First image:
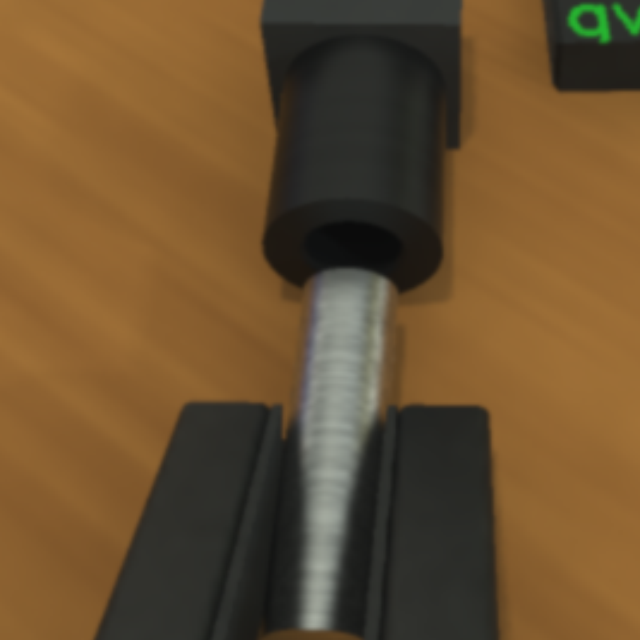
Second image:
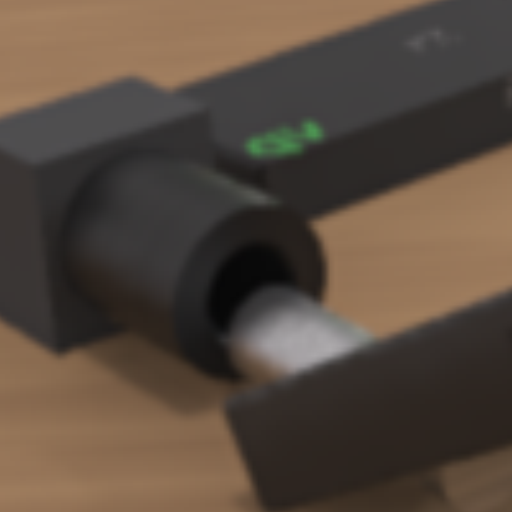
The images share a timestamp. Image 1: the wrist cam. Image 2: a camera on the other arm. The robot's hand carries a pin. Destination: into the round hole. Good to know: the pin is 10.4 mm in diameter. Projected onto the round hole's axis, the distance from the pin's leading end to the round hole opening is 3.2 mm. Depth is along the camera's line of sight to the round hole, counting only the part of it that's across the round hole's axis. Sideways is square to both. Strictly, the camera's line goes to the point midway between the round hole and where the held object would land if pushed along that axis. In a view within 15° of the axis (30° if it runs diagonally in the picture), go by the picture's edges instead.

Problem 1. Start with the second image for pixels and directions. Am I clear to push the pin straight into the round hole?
No. Shift the pin 3 mm toward the top of the picture and 2 mm toward the viewer. Then guide it straight in.
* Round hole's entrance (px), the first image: [352, 251]
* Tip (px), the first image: [350, 293]
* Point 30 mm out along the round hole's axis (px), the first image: [331, 530]
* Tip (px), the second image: [270, 333]
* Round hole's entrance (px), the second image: [251, 293]
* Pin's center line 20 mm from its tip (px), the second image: [385, 401]
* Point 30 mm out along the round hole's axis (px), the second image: [431, 389]
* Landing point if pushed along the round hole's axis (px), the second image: [252, 323]
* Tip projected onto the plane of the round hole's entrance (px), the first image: [352, 268]
